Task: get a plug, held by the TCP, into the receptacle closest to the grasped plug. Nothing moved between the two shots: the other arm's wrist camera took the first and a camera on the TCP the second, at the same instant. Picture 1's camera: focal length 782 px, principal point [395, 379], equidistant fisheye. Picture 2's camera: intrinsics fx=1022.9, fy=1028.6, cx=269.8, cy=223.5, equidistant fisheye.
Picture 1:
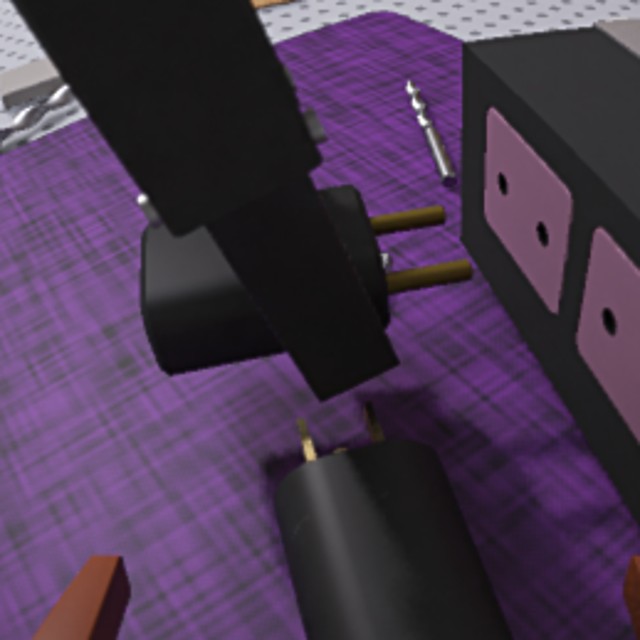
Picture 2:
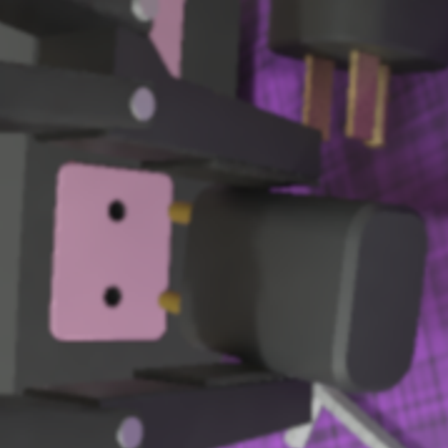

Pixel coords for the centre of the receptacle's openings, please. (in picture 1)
[522, 208]

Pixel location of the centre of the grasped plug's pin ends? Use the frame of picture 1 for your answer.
[456, 240]

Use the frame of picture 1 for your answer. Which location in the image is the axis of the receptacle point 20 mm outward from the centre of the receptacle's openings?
[430, 228]

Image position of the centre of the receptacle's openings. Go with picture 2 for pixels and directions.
[114, 253]

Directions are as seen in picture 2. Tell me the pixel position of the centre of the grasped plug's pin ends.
[169, 255]

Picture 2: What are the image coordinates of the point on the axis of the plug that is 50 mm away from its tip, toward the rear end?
[335, 289]

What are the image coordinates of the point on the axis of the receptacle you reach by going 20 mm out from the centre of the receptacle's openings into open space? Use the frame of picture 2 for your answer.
[167, 256]

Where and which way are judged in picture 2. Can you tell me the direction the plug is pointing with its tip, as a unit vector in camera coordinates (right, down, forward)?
[-0.66, -0.10, 0.74]

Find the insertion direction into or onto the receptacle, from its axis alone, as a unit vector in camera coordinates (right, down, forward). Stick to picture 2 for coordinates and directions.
[-0.67, 0.00, 0.74]

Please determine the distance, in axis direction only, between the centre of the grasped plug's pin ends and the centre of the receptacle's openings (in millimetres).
15 mm

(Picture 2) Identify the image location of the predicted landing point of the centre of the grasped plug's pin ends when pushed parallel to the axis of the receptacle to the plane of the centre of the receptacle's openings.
[131, 253]

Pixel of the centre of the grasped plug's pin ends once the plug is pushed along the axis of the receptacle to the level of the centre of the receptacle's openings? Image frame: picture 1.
[521, 226]

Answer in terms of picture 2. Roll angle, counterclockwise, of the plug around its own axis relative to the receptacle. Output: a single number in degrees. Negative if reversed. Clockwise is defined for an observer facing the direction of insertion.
0.0

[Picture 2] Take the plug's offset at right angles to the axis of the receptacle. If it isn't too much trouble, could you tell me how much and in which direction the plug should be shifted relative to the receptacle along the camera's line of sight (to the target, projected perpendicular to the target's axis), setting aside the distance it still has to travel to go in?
4 mm toward the camera

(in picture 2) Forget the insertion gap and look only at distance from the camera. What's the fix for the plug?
Move it toward the camera.

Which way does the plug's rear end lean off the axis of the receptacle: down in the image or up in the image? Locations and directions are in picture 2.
Down

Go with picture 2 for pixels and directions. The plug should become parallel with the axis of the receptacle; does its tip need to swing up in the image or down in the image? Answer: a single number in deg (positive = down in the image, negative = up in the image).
+5.5

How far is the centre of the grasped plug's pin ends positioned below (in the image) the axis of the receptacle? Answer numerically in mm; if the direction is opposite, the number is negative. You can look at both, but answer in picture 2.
0

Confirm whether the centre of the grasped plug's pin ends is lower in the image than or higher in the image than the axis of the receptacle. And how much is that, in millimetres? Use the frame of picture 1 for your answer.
Lower, 4 mm

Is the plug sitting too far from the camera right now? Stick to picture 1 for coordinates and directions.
Yes

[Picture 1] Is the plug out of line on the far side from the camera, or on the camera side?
On the far side from the camera, 3 mm.

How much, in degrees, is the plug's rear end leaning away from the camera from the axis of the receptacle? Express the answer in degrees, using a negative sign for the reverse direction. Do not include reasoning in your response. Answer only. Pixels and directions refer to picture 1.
+4.4

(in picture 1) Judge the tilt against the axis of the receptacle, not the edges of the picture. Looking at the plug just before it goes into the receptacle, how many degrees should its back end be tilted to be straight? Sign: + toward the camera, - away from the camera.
+4.4°
